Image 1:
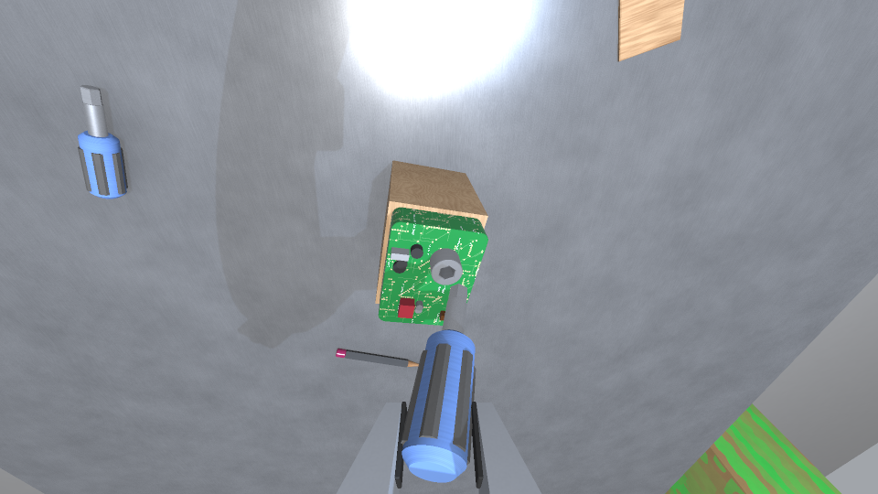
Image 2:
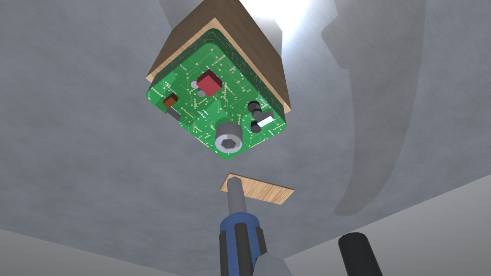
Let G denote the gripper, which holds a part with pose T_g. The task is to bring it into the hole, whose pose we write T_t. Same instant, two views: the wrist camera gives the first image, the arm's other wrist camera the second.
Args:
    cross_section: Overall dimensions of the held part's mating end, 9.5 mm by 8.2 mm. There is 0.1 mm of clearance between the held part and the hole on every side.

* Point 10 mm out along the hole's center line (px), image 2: (227, 155)
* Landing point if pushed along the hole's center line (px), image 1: (452, 261)
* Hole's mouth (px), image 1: (447, 273)
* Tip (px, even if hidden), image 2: (234, 181)
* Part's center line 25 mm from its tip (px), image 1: (453, 329)
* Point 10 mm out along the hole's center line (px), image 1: (449, 284)
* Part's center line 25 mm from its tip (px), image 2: (238, 212)

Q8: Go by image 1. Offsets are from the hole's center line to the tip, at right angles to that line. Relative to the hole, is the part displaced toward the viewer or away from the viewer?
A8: Toward the viewer

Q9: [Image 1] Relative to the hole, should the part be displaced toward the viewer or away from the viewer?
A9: Away from the viewer
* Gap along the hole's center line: 24.7 mm
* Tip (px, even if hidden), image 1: (459, 290)
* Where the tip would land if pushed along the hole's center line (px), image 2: (235, 151)

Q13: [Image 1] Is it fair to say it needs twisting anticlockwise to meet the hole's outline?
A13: No

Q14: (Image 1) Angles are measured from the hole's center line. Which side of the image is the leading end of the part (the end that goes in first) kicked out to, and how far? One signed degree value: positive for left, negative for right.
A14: -15°
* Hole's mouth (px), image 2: (228, 144)
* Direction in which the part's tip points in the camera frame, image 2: [-0.12, -0.51, 0.85]
